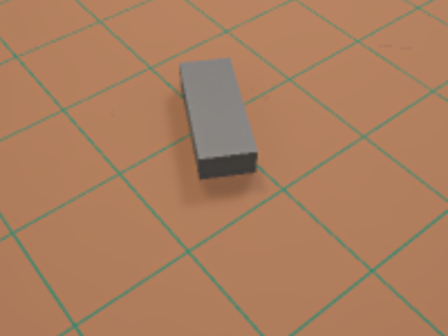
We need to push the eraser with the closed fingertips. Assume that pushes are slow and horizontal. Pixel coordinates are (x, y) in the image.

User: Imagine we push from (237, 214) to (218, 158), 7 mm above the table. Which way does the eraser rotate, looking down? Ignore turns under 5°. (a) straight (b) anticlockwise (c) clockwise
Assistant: a
